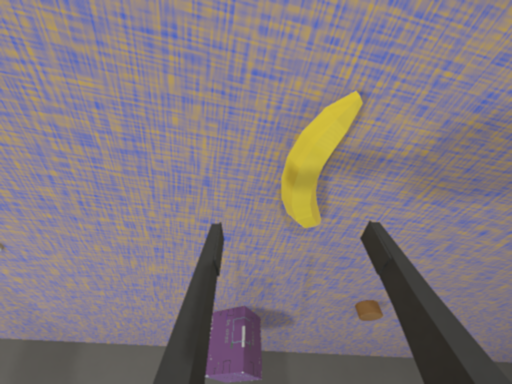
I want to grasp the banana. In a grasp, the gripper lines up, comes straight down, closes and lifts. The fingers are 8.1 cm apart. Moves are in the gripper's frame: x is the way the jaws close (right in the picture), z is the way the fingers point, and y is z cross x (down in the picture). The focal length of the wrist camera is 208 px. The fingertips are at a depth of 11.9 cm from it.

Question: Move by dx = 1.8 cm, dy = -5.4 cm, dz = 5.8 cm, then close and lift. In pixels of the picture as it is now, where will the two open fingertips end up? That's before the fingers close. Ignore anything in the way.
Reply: (253, 100) and (385, 98)

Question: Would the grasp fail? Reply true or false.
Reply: true

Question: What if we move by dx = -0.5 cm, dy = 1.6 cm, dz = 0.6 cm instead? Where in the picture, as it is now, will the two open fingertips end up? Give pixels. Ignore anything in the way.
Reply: (218, 239) and (343, 238)

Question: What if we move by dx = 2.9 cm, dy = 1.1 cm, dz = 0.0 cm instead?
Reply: (272, 242) and (405, 240)

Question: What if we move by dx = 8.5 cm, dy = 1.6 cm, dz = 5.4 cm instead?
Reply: (336, 189) and (435, 188)

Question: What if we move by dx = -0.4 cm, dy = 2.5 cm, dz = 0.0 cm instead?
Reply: (221, 255) and (345, 253)

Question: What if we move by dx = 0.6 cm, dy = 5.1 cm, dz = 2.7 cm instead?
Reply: (241, 244) and (338, 243)

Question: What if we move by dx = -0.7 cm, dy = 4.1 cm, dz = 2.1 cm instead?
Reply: (222, 243) and (326, 242)

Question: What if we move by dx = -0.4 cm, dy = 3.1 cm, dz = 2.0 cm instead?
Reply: (225, 235) and (334, 234)

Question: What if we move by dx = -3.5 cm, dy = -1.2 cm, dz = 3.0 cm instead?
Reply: (172, 183) and (298, 181)
